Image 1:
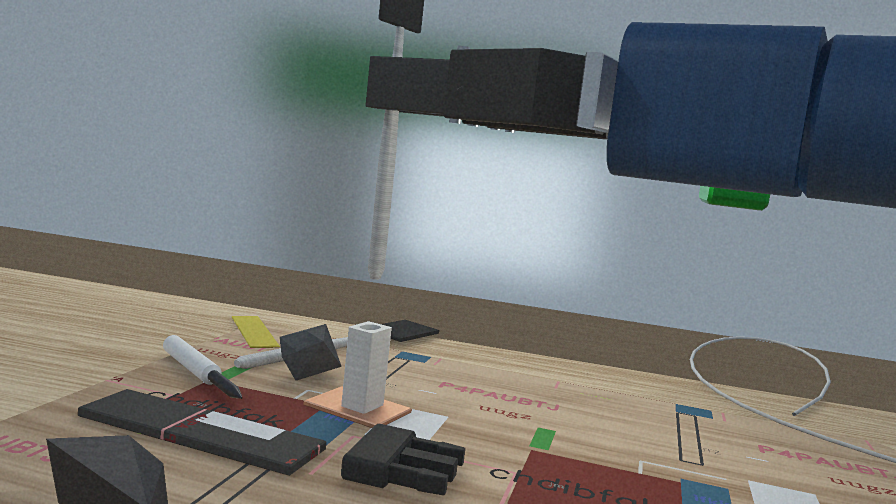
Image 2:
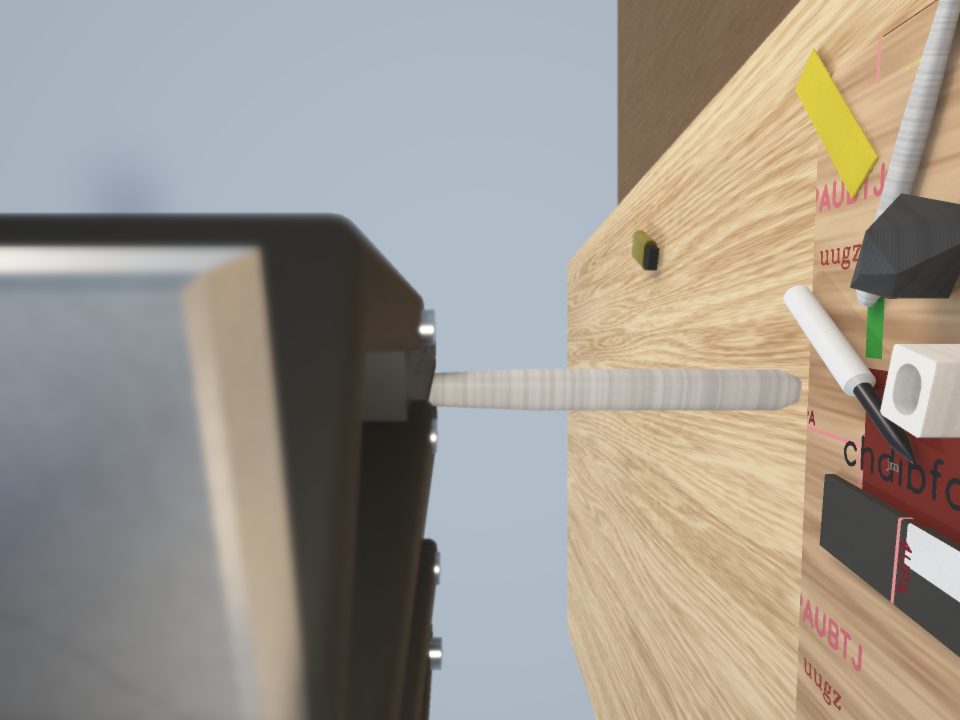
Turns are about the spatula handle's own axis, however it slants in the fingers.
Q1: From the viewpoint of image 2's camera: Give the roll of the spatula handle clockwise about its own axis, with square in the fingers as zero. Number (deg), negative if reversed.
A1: 0
